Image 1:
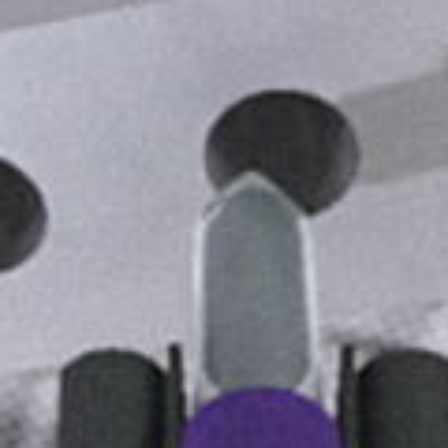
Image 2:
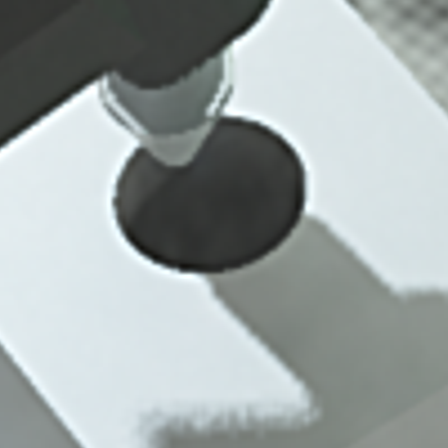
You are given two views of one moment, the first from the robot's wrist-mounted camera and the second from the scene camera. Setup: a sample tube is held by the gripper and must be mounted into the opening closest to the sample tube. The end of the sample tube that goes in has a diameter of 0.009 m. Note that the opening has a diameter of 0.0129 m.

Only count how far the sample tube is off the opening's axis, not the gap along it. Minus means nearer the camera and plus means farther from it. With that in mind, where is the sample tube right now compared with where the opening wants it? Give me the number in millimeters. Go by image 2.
+2.2 mm
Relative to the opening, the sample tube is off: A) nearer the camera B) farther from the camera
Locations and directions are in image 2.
B
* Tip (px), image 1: [250, 183]
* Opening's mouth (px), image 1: [281, 157]
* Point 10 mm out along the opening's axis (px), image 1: [282, 226]
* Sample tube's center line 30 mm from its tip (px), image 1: [258, 410]
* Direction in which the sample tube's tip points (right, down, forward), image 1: [-0.02, -0.60, 0.80]
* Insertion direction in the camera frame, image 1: [0.00, -0.63, 0.77]
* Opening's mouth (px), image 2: [210, 193]
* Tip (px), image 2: [176, 152]
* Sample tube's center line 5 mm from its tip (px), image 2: [170, 107]
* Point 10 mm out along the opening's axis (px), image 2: [191, 102]
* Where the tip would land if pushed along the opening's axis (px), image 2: [180, 171]
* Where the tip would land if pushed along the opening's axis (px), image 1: [250, 169]
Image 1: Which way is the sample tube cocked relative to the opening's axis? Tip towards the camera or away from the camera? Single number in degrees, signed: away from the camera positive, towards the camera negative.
+2
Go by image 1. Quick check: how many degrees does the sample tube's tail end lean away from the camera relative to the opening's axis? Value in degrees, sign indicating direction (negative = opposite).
-2
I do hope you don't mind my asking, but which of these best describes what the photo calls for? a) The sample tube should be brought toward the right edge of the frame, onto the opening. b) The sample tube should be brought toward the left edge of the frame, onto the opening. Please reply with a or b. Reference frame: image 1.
a
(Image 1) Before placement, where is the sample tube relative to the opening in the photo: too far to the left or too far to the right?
It's too far to the left.
